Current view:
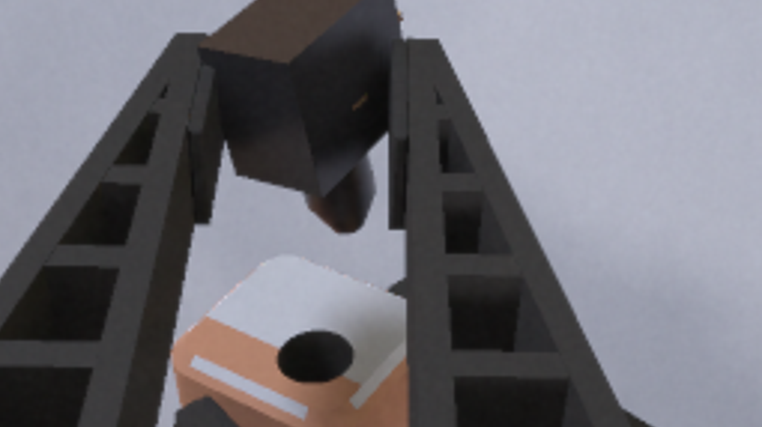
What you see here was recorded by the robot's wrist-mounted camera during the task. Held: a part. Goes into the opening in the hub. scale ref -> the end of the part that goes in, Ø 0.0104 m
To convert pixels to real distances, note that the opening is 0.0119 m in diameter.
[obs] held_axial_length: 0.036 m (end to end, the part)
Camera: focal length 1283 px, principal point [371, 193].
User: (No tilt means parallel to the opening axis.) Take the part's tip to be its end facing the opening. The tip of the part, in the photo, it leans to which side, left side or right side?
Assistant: right
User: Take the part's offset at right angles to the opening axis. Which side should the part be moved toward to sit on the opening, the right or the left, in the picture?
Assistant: left
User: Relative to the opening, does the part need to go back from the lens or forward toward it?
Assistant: Forward toward the lens, 4.9 mm.
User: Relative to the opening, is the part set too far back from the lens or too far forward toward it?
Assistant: Too far back from the lens, 4.9 mm.
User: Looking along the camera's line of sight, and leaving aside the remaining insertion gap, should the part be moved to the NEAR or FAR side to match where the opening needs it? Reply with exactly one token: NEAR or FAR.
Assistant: NEAR
